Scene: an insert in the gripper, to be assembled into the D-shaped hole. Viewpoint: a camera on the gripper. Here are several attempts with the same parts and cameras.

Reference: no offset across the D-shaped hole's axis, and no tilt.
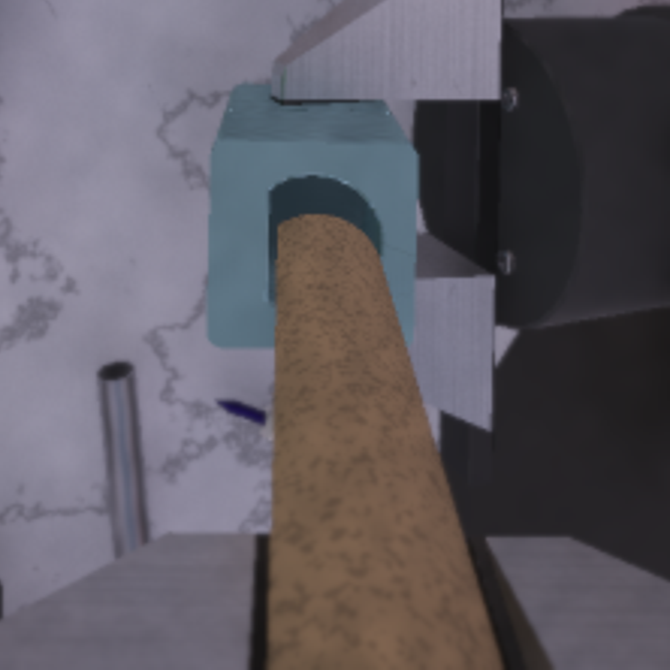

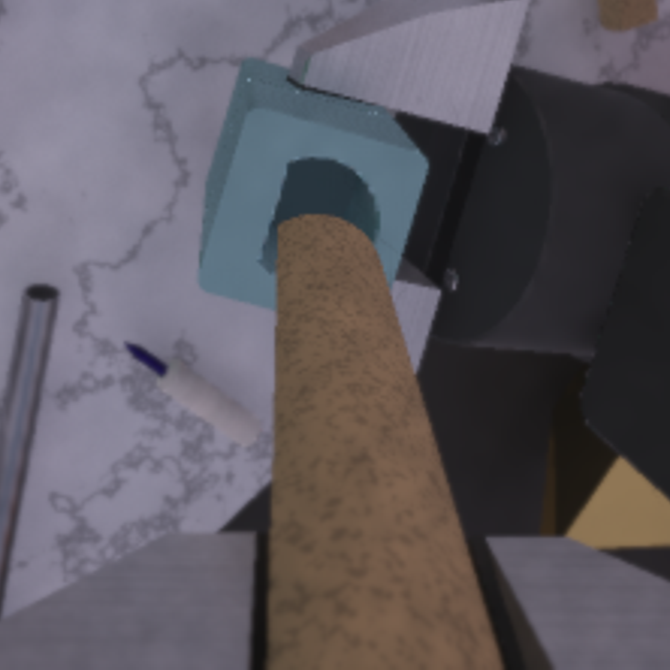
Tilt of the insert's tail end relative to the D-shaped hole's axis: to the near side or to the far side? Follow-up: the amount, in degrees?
near side, 2.2°

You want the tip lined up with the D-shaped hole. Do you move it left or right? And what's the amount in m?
right, 0.002 m

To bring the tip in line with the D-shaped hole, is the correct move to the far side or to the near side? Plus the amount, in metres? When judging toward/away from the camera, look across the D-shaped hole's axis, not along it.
far side, 0.001 m

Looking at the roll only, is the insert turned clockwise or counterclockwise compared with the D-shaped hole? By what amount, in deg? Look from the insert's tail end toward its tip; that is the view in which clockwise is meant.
counterclockwise, 15.5°
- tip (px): (315, 282)

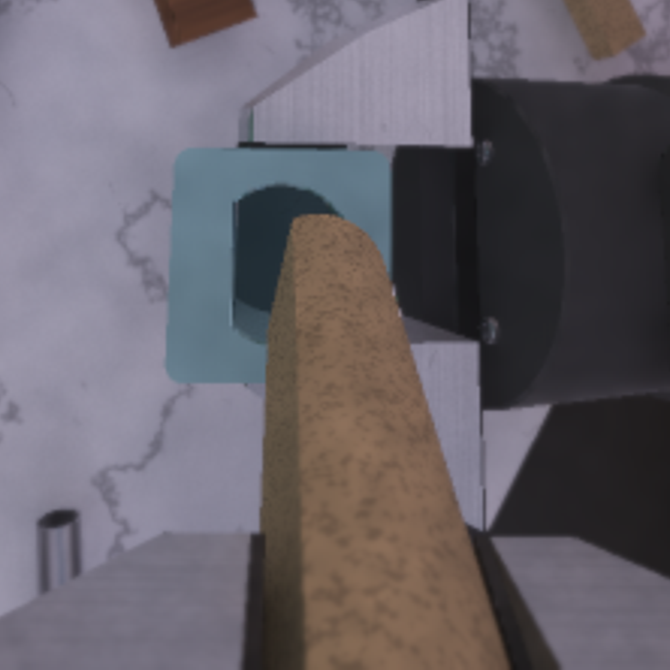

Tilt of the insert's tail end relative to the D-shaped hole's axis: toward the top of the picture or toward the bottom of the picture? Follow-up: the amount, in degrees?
down, 13.6°

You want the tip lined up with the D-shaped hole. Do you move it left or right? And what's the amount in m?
left, 0.005 m

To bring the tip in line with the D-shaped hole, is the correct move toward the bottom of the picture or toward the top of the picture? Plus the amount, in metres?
up, 0.002 m

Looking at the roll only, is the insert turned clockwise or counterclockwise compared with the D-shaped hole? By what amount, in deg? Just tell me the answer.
clockwise, 11.5°
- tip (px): (318, 282)

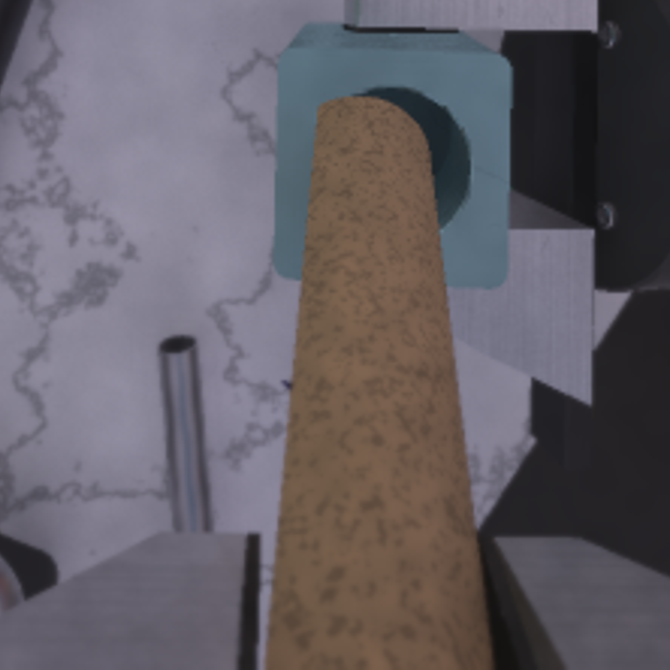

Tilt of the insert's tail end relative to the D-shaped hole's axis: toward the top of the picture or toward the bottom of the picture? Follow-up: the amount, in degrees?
down, 21.2°

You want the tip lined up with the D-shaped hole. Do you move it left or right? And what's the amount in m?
right, 0.005 m

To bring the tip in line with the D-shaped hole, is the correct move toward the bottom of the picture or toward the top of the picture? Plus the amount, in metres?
down, 0.002 m

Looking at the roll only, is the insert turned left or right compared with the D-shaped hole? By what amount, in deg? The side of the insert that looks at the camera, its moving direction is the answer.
0.0°
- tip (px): (358, 158)

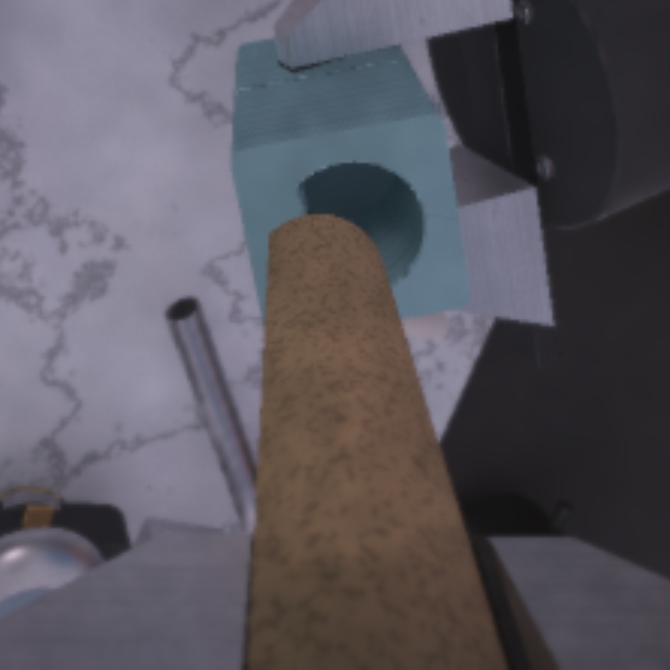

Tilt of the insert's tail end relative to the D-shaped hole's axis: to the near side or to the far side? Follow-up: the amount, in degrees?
near side, 10.5°

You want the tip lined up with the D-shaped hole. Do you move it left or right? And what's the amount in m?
right, 0.007 m

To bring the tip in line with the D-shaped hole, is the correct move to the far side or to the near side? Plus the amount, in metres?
near side, 0.001 m

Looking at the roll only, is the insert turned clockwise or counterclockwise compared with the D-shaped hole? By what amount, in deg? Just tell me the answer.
0.0°
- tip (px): (317, 282)

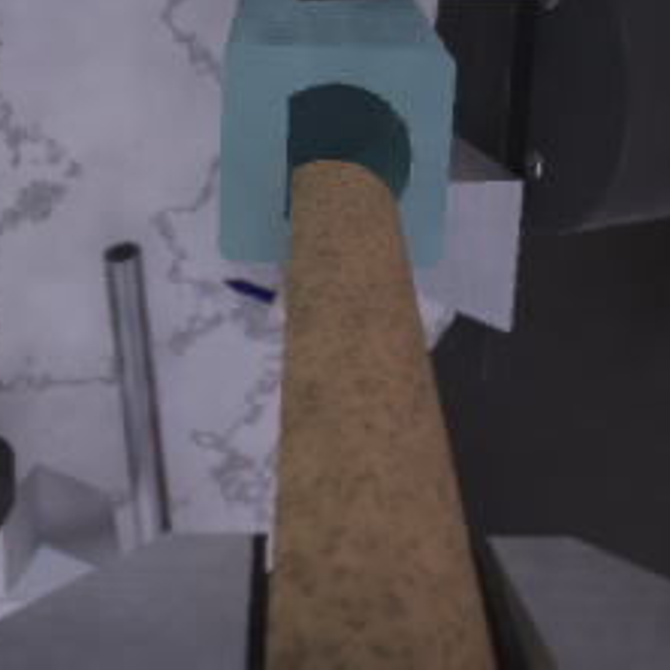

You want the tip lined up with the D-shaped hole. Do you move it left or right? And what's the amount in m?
right, 0.002 m

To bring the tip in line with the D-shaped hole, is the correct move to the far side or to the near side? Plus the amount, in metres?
near side, 0.008 m

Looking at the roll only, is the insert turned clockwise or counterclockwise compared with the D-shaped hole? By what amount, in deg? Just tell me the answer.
counterclockwise, 0.8°
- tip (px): (330, 225)

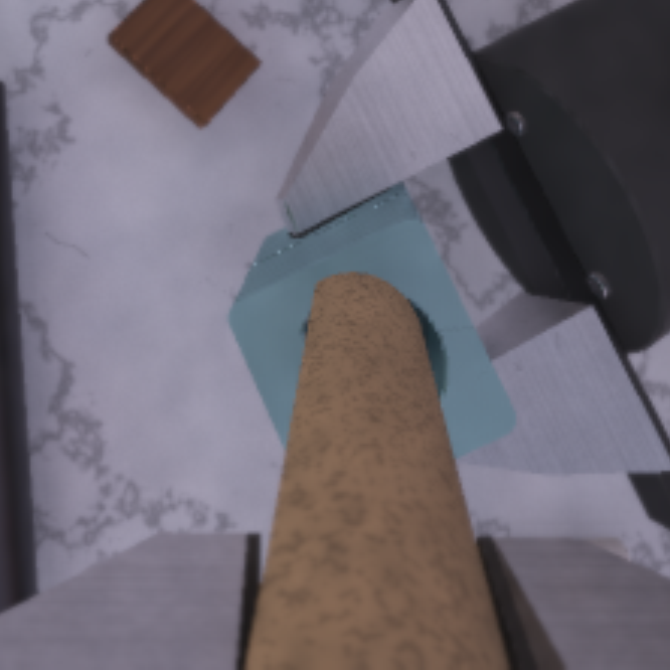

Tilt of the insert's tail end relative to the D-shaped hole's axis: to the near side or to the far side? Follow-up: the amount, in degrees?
near side, 0.1°

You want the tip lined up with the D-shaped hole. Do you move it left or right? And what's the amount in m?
right, 0.002 m

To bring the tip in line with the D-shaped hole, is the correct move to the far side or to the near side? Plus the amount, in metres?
far side, 0.005 m

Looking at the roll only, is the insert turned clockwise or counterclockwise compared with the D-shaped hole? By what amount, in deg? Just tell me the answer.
clockwise, 27.1°
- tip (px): (353, 344)

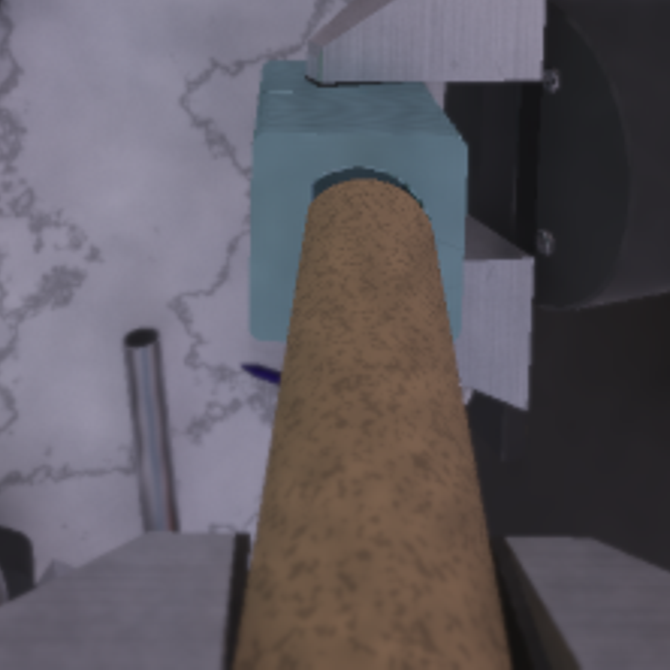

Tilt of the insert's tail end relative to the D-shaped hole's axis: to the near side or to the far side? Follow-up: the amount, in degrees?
far side, 0.8°

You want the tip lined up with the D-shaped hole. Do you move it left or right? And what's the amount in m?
left, 0.001 m

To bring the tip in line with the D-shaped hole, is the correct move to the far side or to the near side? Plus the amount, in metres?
far side, 0.004 m

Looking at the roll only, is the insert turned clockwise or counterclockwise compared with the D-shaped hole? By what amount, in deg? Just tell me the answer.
counterclockwise, 22.6°
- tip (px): (365, 245)
